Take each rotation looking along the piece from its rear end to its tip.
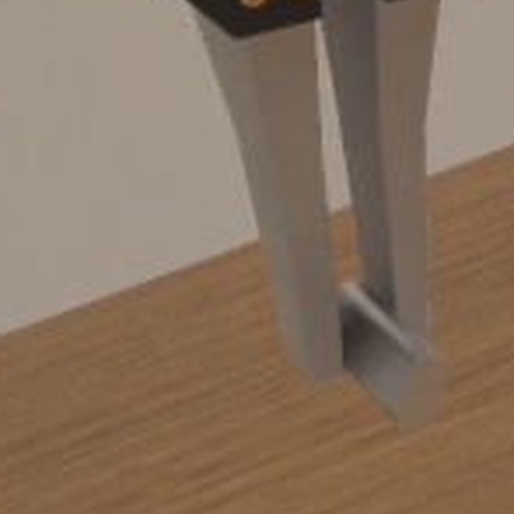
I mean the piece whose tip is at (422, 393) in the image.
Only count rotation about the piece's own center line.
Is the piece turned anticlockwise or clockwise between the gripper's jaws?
anticlockwise
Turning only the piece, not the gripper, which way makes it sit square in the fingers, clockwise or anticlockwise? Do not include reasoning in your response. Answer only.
clockwise
